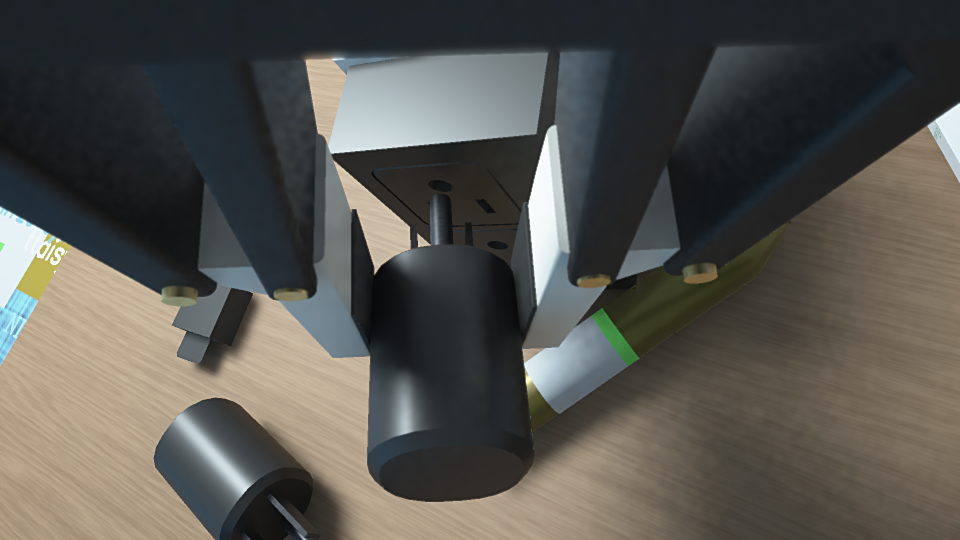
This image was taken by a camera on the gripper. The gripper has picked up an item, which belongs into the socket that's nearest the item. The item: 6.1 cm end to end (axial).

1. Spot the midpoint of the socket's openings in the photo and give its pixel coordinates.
(452, 197)

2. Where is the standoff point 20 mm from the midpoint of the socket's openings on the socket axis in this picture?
(437, 278)

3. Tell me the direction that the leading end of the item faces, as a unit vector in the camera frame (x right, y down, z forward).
[-0.06, -0.79, 0.61]

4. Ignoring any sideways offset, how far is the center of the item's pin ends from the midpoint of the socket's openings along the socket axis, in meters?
0.005 m

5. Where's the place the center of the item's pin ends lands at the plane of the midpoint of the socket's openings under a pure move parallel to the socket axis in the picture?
(444, 196)

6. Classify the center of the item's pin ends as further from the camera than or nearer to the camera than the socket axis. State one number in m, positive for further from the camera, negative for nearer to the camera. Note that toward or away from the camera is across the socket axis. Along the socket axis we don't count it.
0.000

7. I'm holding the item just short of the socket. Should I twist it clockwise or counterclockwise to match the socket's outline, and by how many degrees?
Counterclockwise, 25 degrees.

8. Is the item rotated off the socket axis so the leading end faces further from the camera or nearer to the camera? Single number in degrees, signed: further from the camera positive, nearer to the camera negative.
+19

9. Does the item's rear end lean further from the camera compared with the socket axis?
no
